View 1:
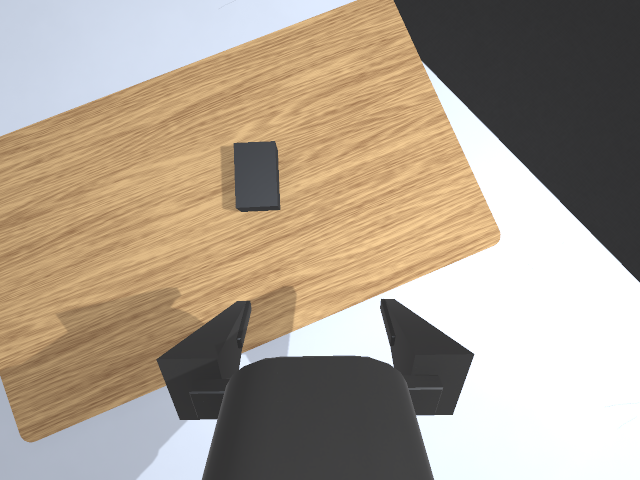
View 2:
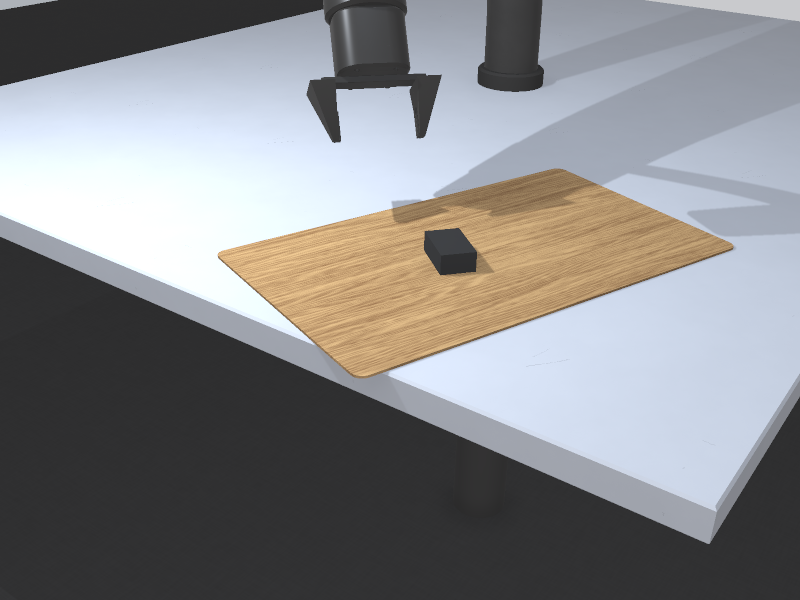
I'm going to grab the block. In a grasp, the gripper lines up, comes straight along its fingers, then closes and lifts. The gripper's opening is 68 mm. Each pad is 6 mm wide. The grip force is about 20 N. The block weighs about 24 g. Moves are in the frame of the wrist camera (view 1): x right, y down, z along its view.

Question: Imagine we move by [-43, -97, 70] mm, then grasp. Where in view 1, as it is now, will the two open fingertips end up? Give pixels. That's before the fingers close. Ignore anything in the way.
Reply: [213, 155] and [305, 154]

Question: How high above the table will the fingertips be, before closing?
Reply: 16 mm

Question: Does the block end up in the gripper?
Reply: Yes.
